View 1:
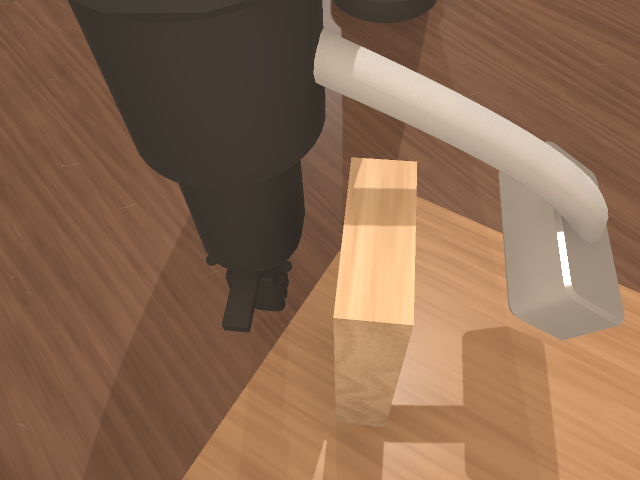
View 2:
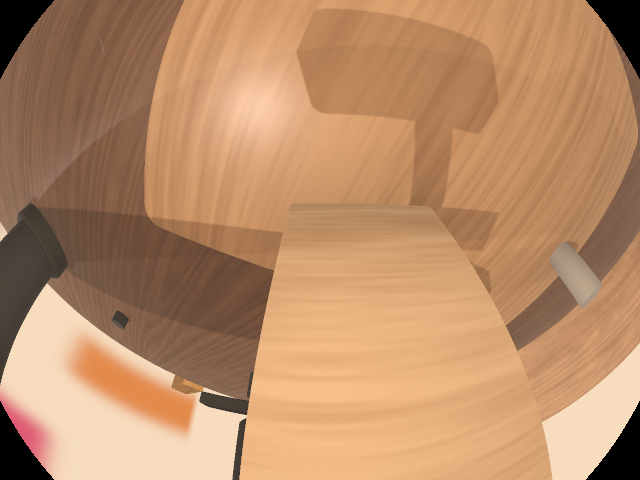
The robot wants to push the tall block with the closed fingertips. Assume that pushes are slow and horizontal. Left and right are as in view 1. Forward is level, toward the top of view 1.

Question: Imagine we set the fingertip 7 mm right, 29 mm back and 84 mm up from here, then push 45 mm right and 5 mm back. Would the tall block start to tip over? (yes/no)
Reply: yes
